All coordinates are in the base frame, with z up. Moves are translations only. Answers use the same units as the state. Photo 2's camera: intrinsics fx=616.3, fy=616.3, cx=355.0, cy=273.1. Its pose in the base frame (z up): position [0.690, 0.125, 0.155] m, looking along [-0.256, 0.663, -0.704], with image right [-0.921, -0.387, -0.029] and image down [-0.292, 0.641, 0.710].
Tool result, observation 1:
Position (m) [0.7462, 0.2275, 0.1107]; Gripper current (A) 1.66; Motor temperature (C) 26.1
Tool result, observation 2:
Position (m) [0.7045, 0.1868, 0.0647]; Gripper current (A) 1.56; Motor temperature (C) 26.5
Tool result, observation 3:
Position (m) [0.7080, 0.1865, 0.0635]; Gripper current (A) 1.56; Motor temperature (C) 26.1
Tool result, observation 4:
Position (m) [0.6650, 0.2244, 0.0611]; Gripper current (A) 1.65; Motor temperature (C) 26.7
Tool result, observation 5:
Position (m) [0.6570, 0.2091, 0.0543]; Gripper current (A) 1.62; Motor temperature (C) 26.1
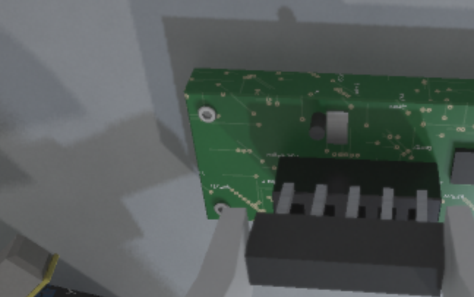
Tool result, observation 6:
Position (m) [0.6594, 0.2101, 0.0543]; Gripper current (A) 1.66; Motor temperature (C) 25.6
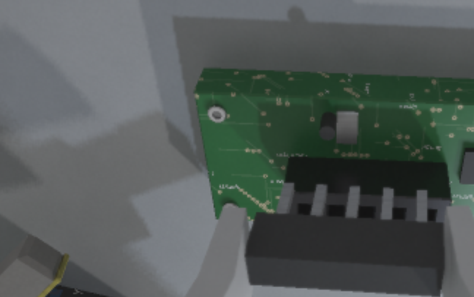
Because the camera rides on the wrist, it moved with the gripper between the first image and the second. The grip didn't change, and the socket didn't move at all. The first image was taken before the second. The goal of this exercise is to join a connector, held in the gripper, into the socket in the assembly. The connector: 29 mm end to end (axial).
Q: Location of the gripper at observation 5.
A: [0.6570, 0.2091, 0.0543]

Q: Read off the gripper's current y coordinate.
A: 0.2101

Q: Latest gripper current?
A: 1.66 A
